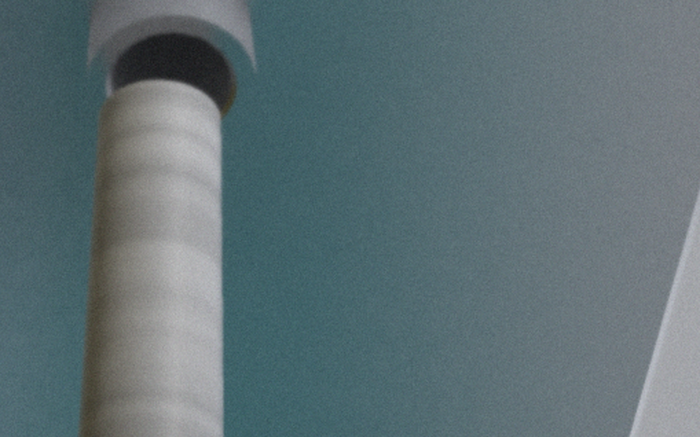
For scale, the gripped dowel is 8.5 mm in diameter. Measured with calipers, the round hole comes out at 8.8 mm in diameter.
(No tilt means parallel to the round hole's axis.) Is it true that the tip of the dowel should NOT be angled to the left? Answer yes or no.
no
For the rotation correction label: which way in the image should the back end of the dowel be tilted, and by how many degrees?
Right, 2°
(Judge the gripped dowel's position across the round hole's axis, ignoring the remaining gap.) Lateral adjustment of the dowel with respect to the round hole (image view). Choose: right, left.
Right
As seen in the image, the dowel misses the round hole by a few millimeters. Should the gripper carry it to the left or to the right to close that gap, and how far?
To the right, 0.9 mm
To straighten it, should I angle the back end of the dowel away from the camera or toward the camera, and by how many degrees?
Toward the camera, 13 degrees
